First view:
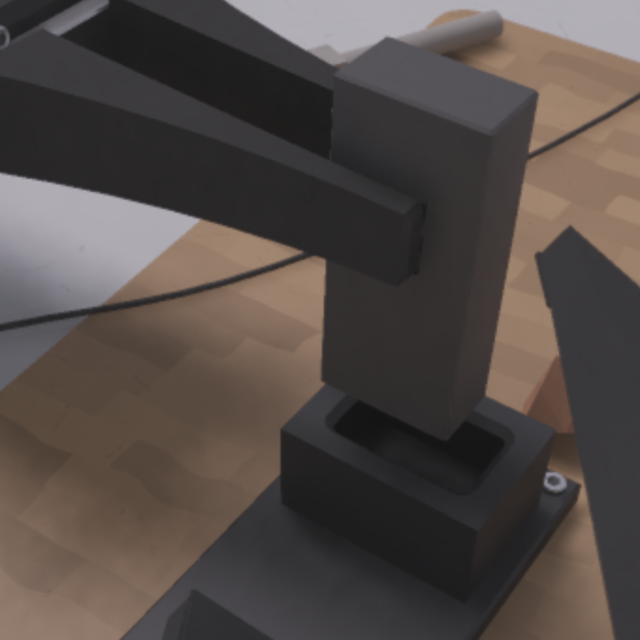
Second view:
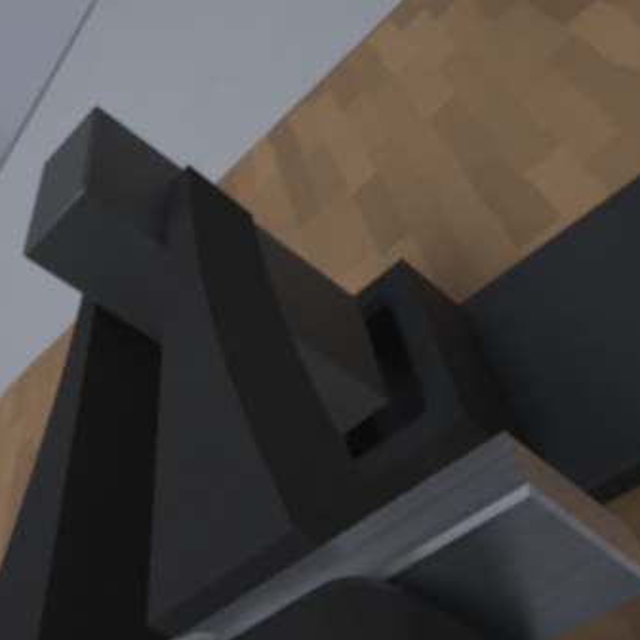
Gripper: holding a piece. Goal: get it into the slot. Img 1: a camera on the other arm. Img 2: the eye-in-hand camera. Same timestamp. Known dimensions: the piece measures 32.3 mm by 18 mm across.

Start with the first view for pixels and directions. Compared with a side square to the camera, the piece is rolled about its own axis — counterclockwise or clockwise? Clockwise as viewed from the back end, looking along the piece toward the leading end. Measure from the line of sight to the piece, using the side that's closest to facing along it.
Clockwise
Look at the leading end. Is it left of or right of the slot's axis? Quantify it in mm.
Left, 4.8 mm
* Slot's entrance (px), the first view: (419, 429)
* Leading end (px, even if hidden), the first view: (402, 389)
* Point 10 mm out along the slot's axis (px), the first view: (423, 397)
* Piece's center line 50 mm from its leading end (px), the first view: (423, 199)
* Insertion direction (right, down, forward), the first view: [-0.05, 0.69, 0.73]
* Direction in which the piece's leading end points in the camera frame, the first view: [-0.06, 0.70, 0.71]
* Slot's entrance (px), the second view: (365, 373)
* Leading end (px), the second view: (341, 370)
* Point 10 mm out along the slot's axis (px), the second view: (335, 351)
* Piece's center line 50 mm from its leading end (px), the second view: (164, 246)
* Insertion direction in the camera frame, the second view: [0.76, 0.56, 0.34]
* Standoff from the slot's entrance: 9.3 mm
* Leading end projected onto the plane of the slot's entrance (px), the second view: (370, 391)
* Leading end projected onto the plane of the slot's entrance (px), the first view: (399, 419)
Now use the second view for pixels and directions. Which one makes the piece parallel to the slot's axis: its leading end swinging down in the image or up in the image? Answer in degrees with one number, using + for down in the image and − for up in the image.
1.0
